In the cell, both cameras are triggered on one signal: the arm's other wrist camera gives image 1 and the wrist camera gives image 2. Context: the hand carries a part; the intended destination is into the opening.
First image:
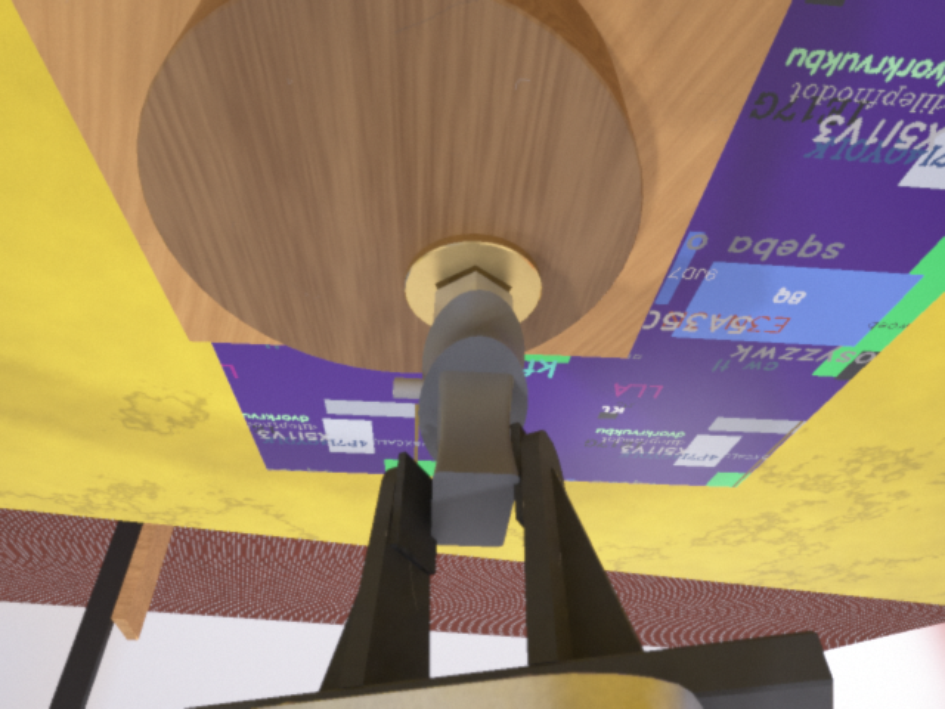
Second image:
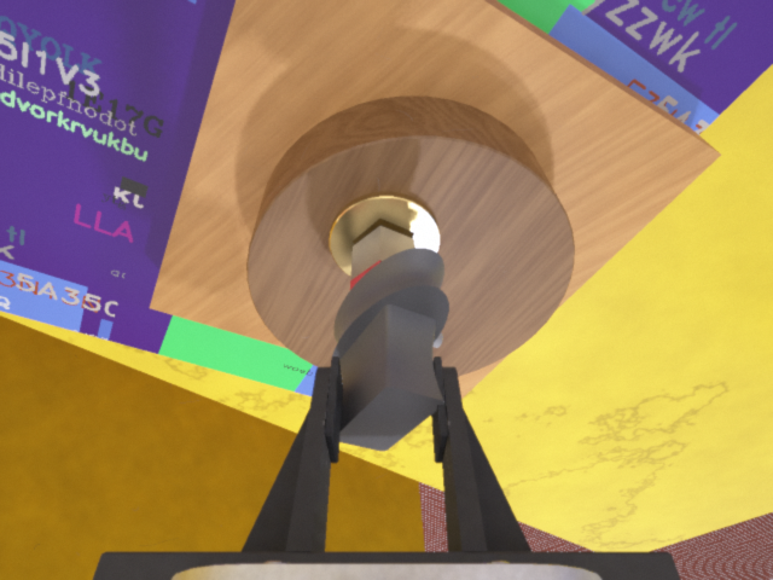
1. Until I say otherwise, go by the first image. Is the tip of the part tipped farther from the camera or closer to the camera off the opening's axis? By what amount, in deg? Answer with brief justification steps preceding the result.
If it were straight, the part would be seen about 48° from end-on
It's seen about 43° from end-on
Its tail end leans 48 - 43 = 5° closer to the camera, so its tip points farther from the camera
So: 5° farther
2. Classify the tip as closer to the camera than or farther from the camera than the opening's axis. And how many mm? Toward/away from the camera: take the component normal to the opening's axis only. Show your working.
The first image: tip at (473, 300), opening at (472, 293)
The second image: tip at (384, 249), opening at (384, 244)
Let g be the gap along the axis, d the offset away from the first image's camera, and s the offset to the right in the first image
s ≈ 0.1 mm
In the first image it looks 1.7 mm out along the axis: 0.74 g + 0.68 d = 1.7
In the second image it looks 1.3 mm out along the axis: 0.61 g - 0.71 d - 0.36 s = 1.3
Solving: g = 2.3 mm, d = 0.1 mm
So: 0.1 mm farther
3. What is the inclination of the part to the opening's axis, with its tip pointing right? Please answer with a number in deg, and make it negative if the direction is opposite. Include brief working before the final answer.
Tip at (473, 300)
50 mm back along its center line: (471, 464)
If it were straight, that would be at (473, 475)
The difference has a component of 1.4 px left
At about 4.75 px/mm, that's 1.4 / 4.75 = 0.3 mm
Its tail end leans asin(0.3 / 50) = 0° that way
So: 0
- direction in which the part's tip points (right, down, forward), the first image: [0.01, -0.74, 0.67]
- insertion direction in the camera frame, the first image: [0.00, -0.80, 0.60]
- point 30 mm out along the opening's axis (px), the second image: (388, 309)
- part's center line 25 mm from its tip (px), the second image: (385, 307)
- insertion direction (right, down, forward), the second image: [-0.04, -0.68, 0.73]
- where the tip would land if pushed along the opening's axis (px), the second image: (384, 244)
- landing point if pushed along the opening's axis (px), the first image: (473, 294)
